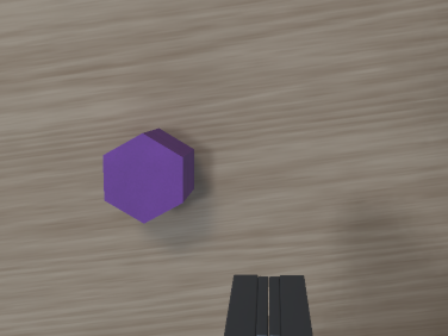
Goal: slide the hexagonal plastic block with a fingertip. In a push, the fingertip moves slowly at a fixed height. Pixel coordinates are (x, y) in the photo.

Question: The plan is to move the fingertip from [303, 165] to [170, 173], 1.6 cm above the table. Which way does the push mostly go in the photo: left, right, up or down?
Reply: left

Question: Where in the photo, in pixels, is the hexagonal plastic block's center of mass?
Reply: [151, 173]

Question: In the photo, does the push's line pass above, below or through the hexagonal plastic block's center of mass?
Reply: Through it

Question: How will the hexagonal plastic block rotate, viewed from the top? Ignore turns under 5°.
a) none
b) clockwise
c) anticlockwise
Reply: a
